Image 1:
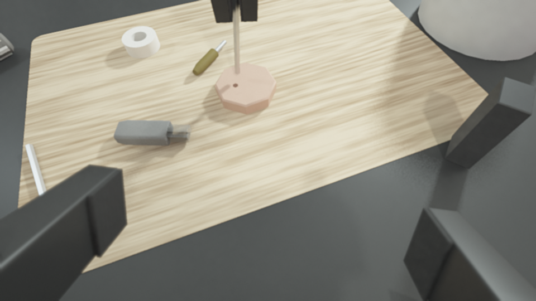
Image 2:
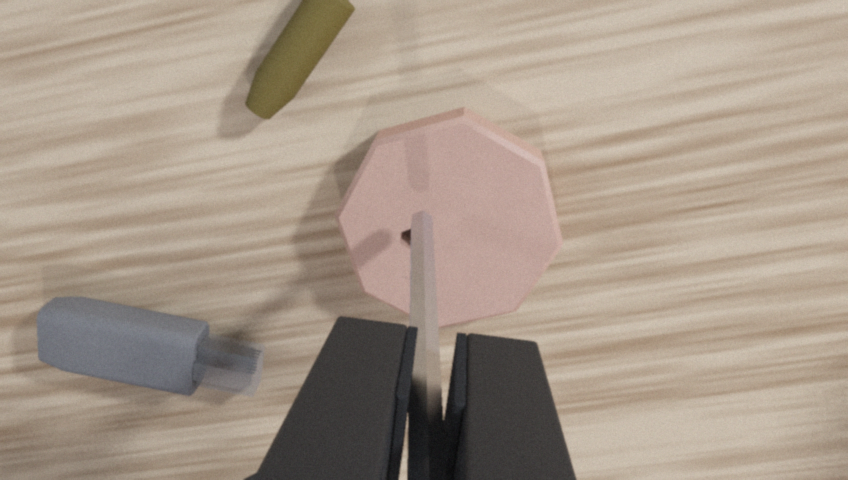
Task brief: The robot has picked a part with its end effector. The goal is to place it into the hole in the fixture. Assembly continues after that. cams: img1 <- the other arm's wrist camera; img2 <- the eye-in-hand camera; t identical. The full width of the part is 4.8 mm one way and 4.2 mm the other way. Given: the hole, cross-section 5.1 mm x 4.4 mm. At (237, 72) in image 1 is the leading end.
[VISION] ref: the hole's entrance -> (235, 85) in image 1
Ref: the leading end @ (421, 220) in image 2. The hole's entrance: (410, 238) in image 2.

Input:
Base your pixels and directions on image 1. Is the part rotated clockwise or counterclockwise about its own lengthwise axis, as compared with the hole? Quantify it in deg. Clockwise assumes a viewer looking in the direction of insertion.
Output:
0°

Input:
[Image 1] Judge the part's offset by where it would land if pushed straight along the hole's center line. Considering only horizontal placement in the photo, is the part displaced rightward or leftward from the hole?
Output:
It's displaced rightward.

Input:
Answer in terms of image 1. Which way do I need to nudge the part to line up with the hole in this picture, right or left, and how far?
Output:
Left, 3 mm

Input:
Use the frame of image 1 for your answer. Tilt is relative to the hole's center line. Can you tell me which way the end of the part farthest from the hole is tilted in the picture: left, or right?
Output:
Right

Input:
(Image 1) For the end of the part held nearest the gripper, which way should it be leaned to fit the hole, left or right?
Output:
left

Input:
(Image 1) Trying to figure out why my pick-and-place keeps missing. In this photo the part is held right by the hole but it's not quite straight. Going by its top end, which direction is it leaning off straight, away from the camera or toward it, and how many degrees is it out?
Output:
Toward the camera, 3°

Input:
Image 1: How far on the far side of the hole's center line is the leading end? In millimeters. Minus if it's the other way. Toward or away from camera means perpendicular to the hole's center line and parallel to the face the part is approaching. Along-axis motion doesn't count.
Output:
7

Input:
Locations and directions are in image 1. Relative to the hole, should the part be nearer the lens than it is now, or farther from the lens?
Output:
Nearer

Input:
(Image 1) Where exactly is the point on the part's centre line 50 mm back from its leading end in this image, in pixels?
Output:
(236, 17)

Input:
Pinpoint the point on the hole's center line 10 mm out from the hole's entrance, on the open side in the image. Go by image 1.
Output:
(234, 76)

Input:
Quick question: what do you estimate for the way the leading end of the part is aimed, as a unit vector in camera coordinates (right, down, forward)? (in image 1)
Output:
[-0.07, 0.50, 0.86]

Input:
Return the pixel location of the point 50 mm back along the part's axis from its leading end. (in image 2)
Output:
(424, 364)

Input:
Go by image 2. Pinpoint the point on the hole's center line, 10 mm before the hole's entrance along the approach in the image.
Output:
(406, 257)

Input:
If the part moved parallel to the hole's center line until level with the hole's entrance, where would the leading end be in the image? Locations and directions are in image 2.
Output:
(423, 209)

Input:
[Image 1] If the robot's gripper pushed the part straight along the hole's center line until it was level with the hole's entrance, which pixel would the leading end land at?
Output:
(238, 78)

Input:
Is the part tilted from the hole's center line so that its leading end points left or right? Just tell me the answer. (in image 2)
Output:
left

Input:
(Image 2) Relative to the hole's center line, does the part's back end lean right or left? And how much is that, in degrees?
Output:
right, 5°
